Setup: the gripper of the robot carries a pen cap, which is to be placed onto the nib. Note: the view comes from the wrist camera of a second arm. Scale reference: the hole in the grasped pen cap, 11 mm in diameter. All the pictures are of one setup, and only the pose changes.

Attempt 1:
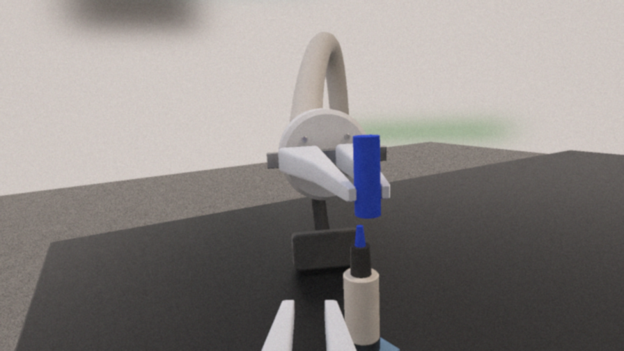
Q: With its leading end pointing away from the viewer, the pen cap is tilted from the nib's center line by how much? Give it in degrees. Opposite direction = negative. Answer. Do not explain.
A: 0
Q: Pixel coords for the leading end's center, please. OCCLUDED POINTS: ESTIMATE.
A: (367, 214)
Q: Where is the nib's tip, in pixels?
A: (359, 226)

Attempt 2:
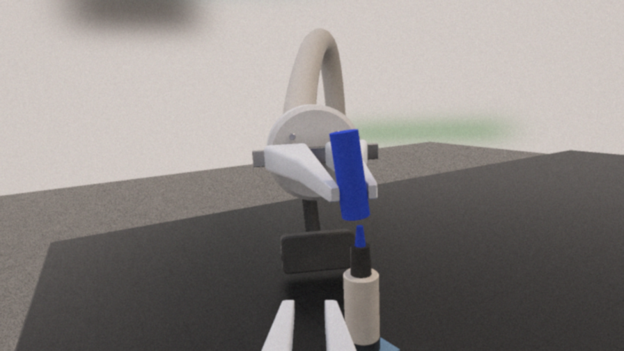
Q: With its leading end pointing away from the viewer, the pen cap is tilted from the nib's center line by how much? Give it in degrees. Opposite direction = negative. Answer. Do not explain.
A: 0
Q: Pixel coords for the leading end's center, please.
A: (356, 216)
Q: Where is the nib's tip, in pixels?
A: (359, 226)

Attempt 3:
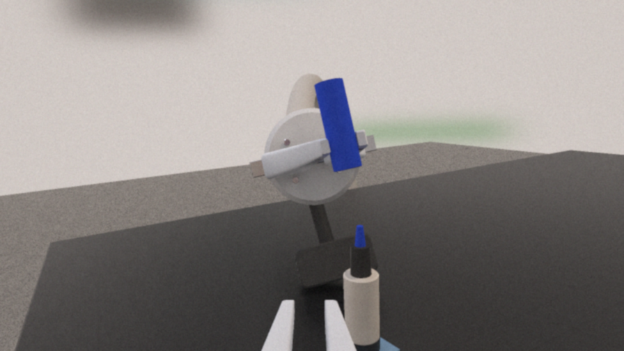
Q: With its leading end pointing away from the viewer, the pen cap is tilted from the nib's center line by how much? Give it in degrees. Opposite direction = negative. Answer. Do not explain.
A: -9
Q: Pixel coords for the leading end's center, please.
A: (347, 169)
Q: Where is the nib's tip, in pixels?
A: (359, 226)

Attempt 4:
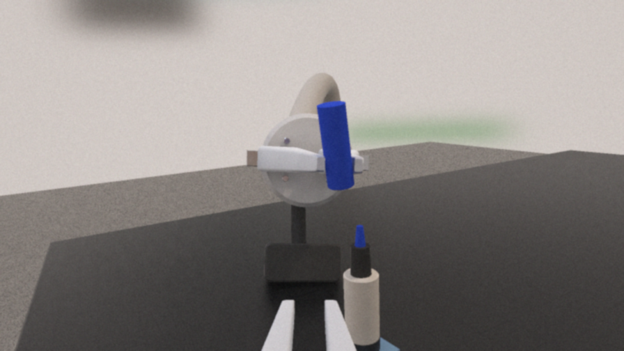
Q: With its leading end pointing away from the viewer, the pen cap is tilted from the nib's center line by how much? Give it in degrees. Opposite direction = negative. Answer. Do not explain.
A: +9
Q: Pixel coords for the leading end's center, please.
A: (341, 185)
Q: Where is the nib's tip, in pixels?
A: (359, 226)

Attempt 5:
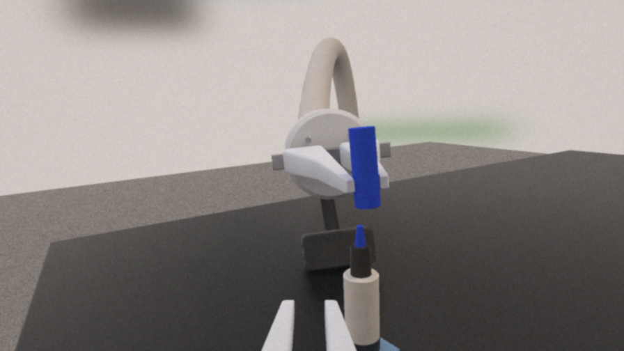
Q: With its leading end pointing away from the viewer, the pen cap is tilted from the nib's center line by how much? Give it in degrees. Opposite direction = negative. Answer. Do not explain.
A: -1
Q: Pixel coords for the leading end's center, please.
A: (367, 206)
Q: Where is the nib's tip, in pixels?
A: (359, 226)

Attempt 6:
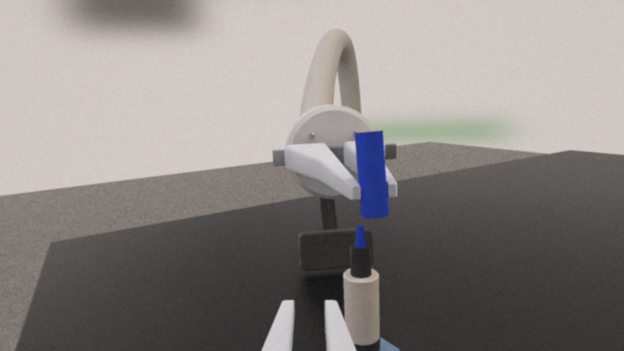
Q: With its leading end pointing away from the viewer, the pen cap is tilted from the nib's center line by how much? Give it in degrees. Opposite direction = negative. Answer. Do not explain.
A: -5
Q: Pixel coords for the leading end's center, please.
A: (374, 215)
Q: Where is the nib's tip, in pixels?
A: (359, 226)

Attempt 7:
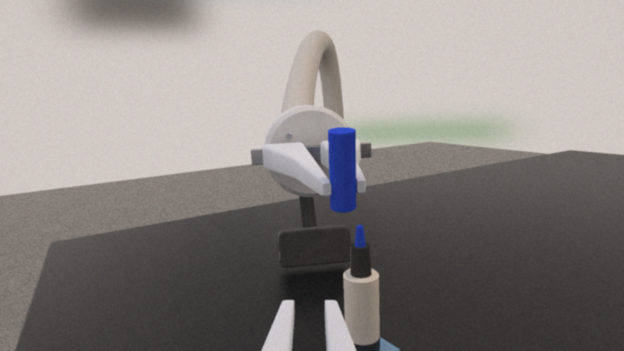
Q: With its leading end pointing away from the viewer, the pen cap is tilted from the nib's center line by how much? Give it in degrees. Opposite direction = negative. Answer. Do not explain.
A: +9
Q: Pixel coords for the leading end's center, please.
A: (343, 207)
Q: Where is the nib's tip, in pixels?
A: (359, 226)

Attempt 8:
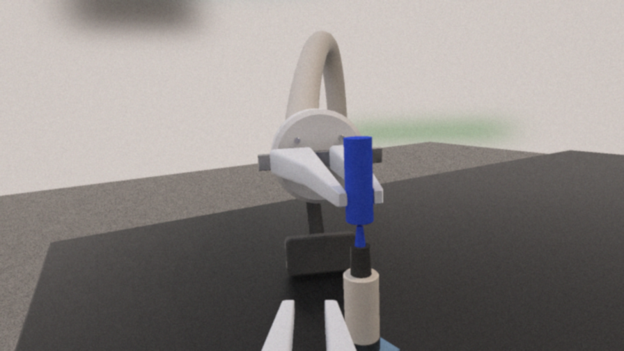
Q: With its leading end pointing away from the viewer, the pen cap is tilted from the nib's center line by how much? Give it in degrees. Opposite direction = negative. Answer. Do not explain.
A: 0
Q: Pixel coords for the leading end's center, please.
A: (359, 220)
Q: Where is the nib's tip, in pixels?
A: (359, 226)
